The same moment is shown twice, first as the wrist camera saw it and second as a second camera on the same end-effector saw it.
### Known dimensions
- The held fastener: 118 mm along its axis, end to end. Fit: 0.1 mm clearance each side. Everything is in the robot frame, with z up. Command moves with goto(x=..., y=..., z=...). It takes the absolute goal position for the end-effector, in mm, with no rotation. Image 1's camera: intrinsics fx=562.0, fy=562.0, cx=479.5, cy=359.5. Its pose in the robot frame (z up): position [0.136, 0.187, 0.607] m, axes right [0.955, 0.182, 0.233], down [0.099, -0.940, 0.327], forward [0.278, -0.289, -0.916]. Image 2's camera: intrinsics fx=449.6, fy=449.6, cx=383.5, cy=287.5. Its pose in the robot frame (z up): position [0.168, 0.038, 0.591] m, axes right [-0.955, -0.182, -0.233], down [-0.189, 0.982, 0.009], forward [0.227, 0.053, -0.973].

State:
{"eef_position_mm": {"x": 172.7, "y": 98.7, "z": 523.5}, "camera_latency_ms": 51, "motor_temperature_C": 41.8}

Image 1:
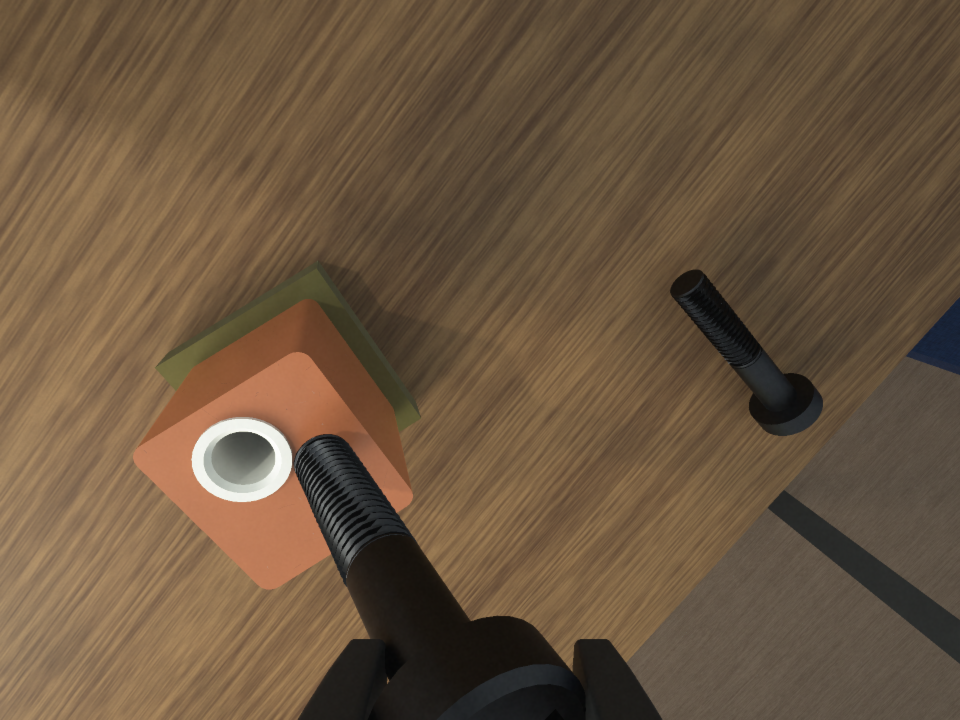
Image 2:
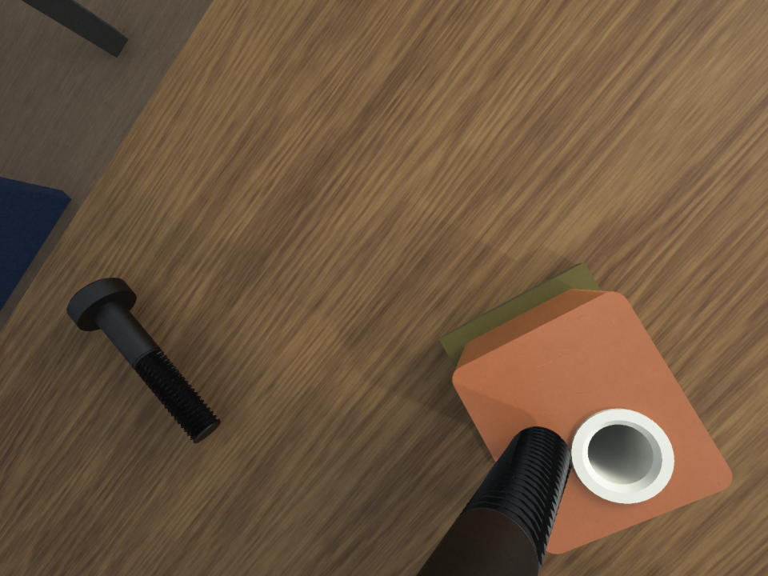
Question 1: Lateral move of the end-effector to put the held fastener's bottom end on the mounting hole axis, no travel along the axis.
goto(x=147.1, y=94.0, z=523.5)
